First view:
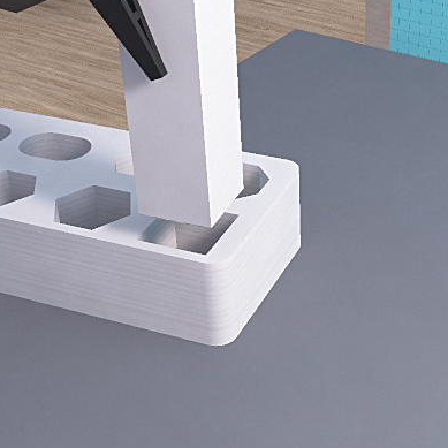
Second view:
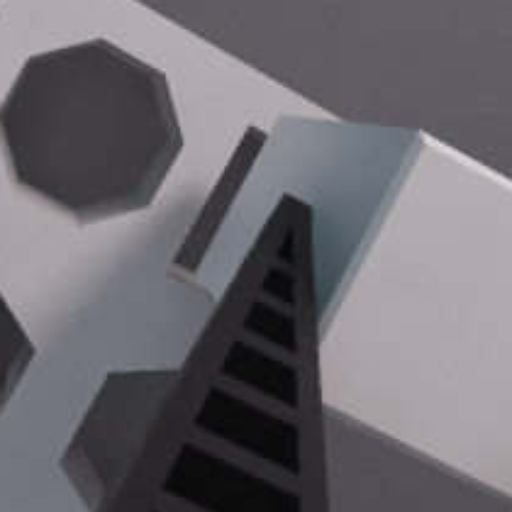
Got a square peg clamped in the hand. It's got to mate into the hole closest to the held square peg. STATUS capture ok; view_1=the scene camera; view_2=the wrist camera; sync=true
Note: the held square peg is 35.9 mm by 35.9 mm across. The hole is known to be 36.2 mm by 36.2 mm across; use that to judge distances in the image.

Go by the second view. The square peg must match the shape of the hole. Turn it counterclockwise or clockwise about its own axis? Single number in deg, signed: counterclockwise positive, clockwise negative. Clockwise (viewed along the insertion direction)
-1

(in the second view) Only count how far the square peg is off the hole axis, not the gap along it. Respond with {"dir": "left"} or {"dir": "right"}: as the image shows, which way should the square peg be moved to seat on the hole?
{"dir": "left"}

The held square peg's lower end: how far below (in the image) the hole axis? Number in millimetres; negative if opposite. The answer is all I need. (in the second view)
-2.7

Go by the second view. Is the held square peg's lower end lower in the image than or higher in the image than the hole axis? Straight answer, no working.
higher
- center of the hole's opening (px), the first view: [188, 227]
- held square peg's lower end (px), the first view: [192, 203]
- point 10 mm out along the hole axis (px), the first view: [186, 209]
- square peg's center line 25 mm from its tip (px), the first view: [188, 155]
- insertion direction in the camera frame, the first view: [0.02, 0.84, 0.54]
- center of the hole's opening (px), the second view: [281, 238]
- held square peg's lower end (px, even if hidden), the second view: [313, 233]
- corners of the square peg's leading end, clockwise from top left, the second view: [281, 122], [421, 198], [346, 342], [202, 269]
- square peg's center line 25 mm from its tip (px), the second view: [339, 247]
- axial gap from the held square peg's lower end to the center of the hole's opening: 15.6 mm
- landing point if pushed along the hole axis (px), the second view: [300, 225]
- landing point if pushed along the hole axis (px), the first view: [194, 231]
